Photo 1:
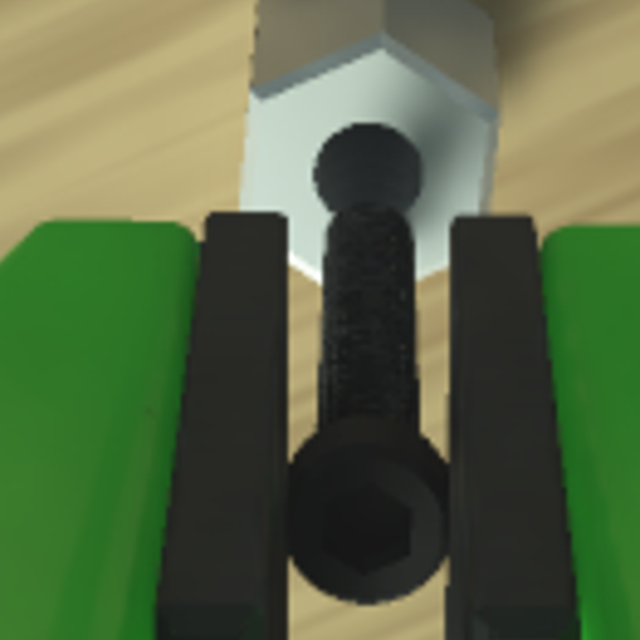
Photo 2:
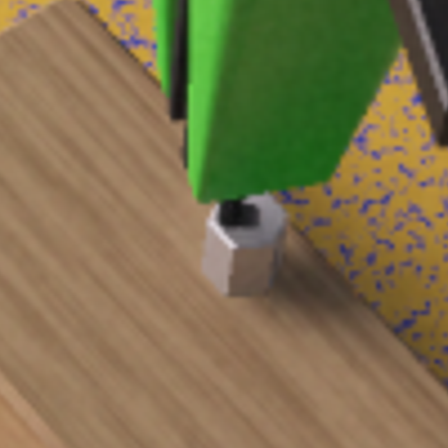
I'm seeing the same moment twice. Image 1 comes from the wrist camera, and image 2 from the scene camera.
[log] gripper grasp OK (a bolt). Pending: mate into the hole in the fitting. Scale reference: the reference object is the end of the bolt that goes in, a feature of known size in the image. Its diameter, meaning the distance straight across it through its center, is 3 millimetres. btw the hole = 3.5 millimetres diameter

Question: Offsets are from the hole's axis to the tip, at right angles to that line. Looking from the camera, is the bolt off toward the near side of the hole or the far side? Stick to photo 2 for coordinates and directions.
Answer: Near side
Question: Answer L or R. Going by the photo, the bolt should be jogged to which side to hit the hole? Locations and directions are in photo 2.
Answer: R
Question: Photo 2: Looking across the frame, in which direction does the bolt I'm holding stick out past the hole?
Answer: To the left.
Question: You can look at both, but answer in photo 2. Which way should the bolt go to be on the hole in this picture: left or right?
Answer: right
